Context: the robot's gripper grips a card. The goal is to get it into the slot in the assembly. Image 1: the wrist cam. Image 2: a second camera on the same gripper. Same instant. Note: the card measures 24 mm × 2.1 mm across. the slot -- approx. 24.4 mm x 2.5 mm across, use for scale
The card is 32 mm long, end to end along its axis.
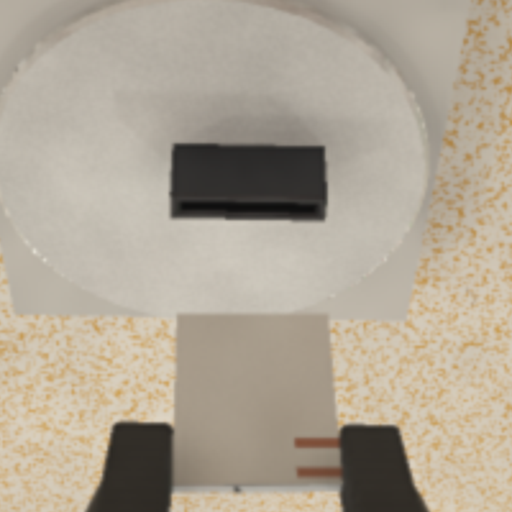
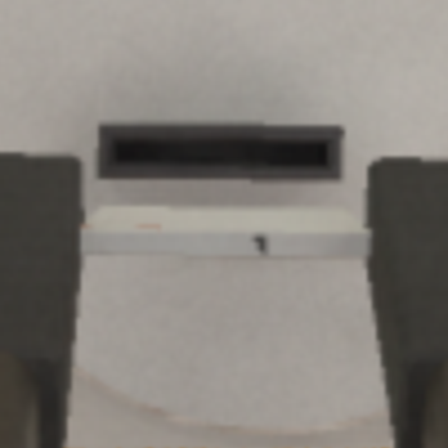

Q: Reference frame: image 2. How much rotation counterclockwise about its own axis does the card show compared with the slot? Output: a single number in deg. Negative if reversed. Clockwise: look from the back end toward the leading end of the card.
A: 0.0
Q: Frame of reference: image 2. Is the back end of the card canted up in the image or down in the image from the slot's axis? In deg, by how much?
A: up, 0.1°
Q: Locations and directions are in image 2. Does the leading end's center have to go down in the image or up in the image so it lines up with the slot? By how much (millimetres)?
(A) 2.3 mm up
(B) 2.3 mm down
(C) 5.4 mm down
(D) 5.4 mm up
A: D
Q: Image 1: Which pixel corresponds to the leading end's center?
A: (252, 317)
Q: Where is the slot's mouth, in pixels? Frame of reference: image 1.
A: (248, 209)
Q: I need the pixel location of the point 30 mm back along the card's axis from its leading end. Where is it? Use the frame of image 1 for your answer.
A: (257, 477)
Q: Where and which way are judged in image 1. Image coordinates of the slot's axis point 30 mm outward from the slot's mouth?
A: (248, 338)
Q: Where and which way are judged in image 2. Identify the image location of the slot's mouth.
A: (220, 153)
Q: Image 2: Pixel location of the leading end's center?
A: (223, 218)
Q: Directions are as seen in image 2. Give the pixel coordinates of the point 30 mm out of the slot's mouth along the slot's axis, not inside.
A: (228, 163)
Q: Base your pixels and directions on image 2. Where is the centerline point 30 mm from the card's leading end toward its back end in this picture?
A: (225, 242)
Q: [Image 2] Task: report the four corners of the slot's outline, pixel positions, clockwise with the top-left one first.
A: (113, 140), (328, 143), (328, 165), (113, 163)
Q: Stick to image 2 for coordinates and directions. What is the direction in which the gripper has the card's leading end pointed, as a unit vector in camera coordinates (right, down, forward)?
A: [-0.03, 0.02, 1.00]
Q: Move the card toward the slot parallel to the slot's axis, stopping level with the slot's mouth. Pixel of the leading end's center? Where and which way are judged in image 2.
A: (216, 200)
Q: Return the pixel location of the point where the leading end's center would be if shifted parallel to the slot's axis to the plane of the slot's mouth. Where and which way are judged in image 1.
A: (251, 186)
